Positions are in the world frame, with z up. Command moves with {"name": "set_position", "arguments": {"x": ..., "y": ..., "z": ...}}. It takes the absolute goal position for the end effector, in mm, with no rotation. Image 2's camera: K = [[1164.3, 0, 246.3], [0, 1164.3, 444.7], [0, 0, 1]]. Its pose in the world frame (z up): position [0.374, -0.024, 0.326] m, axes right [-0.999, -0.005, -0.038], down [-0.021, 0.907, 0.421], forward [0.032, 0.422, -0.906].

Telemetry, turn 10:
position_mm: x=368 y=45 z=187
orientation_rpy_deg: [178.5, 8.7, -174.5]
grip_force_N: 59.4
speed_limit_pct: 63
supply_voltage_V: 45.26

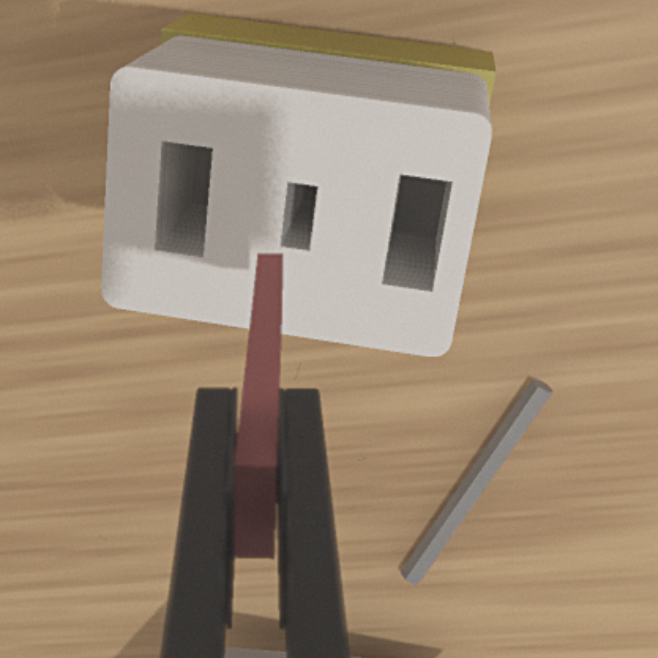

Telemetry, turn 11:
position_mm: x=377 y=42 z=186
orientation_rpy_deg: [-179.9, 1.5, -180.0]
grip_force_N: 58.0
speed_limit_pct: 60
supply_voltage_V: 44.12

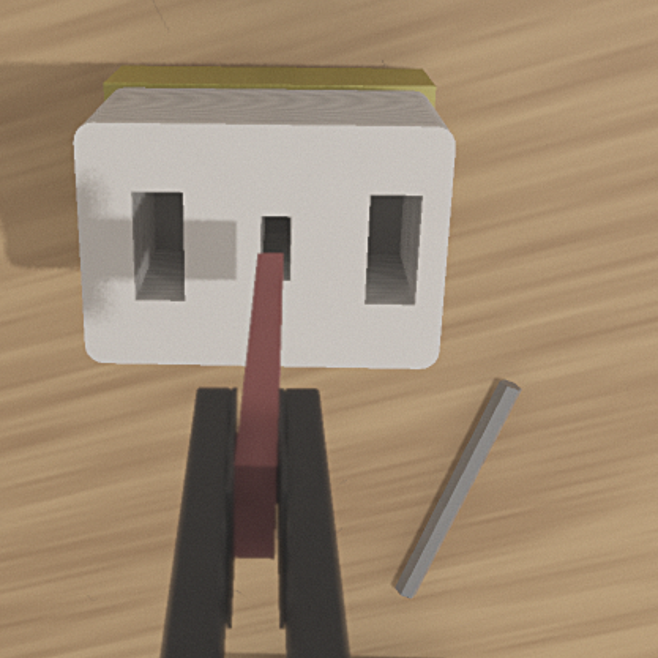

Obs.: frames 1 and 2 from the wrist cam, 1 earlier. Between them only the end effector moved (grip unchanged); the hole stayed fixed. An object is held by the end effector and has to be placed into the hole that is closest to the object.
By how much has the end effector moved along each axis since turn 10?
x=9 y=-3 z=-1

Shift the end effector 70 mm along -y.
{"name": "set_position", "arguments": {"x": 377, "y": -28, "z": 186}}

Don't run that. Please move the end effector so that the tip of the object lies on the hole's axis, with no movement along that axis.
{"name": "set_position", "arguments": {"x": 376, "y": 42, "z": 186}}
